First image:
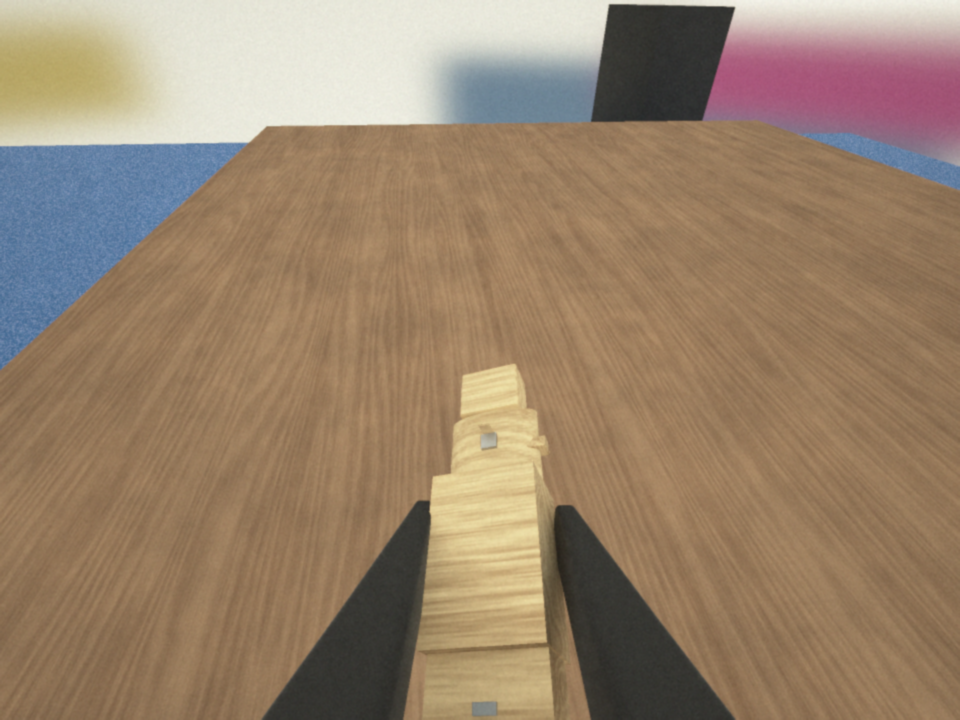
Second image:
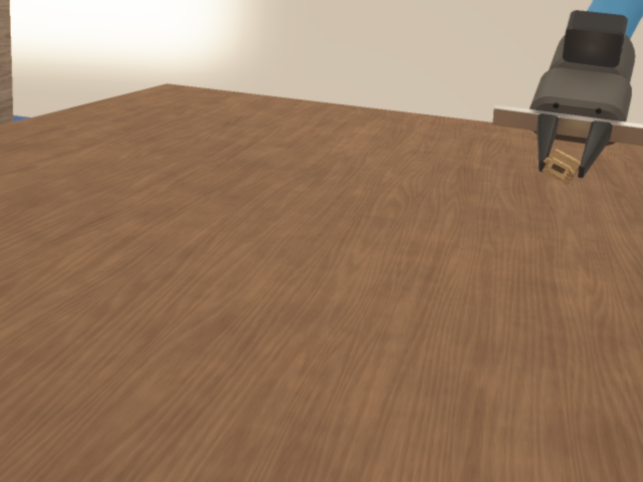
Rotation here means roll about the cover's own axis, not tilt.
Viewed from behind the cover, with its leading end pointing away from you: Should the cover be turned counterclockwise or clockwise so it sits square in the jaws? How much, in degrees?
clockwise, 20 deg

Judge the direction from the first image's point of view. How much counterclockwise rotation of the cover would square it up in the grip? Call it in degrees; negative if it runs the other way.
-20

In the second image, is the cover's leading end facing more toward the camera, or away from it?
toward

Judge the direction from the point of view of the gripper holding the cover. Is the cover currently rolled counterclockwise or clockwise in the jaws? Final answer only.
counterclockwise

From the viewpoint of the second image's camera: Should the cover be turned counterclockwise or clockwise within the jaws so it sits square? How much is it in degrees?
counterclockwise, 20 deg
